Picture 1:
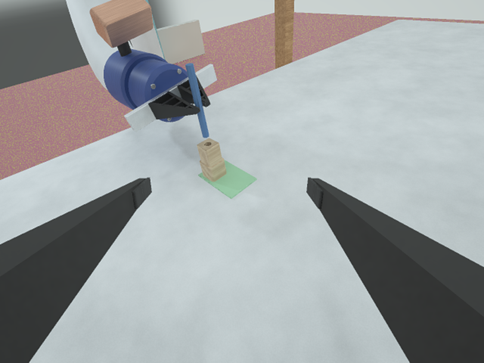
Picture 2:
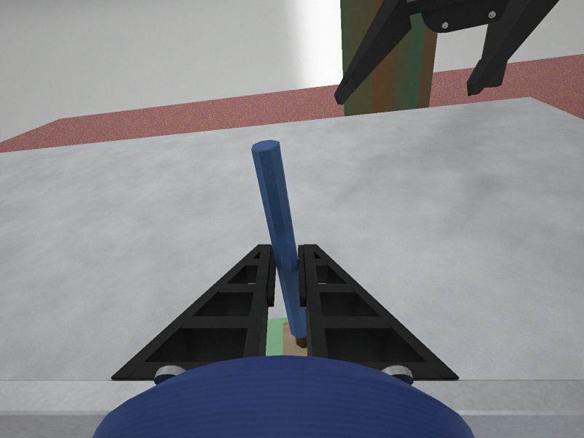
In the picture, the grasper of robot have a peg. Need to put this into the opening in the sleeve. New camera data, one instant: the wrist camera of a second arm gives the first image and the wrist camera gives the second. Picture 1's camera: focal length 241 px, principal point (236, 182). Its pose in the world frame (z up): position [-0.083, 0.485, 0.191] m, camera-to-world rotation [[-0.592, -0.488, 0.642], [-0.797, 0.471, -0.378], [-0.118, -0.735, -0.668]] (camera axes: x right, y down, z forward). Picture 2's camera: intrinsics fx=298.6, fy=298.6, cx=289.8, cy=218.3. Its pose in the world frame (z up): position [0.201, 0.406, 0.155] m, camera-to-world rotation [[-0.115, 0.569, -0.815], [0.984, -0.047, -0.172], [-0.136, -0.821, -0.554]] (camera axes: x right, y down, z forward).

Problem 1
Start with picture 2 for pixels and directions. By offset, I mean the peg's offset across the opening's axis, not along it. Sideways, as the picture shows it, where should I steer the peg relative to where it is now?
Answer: Further right

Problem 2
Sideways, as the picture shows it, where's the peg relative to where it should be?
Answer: Too far left

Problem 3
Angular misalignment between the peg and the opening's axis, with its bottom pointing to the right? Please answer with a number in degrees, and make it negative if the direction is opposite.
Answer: -0.1

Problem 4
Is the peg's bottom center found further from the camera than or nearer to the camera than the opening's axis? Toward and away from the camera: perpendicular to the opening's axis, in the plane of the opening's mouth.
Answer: Nearer

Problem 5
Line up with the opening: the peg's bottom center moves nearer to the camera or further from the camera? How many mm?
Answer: Further, 1.8 mm
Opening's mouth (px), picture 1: (207, 143)
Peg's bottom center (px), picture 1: (206, 136)
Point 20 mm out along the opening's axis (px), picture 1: (204, 127)
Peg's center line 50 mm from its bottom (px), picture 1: (195, 91)
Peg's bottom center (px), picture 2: (300, 330)
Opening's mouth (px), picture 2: (305, 338)
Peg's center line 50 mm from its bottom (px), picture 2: (280, 225)
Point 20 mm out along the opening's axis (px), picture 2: (299, 306)
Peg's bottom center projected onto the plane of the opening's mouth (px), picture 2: (302, 343)
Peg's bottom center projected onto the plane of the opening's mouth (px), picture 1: (207, 142)
